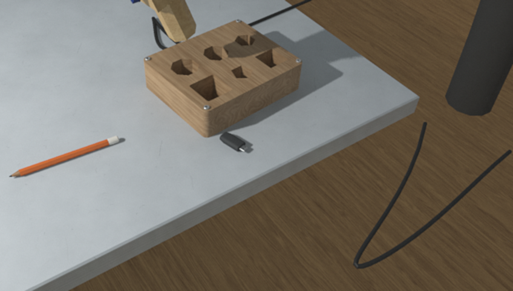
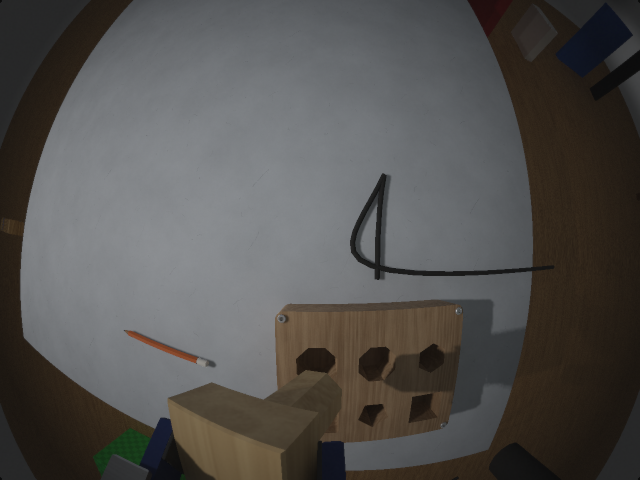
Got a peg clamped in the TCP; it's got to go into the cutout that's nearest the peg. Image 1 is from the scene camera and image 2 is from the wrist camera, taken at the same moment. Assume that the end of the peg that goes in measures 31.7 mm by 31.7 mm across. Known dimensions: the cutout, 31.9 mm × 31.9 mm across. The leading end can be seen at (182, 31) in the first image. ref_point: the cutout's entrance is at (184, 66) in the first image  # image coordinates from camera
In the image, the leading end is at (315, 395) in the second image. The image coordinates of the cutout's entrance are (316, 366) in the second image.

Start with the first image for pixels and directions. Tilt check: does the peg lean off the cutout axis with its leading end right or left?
Right
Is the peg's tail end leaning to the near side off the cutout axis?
Yes
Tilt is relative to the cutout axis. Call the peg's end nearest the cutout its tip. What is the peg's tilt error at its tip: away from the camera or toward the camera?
The tip is off by 9° away from the camera.
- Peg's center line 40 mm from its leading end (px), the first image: (169, 4)
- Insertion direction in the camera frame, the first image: [-0.06, 0.71, 0.70]
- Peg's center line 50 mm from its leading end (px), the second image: (273, 436)
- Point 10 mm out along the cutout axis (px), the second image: (316, 371)
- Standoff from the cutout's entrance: 49 mm
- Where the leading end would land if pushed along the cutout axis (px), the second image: (316, 365)
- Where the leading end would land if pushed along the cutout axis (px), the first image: (184, 66)
